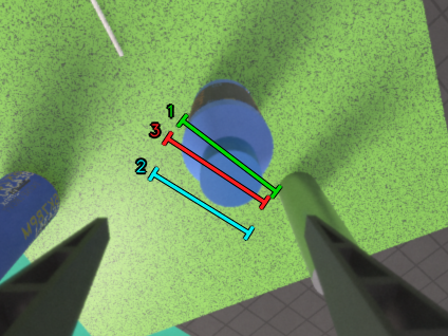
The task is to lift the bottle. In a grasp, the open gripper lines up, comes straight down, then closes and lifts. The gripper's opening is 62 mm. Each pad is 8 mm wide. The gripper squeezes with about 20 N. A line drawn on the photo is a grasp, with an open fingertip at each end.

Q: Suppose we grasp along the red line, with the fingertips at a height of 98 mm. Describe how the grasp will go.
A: It's held firmly, and lifts cleanly.
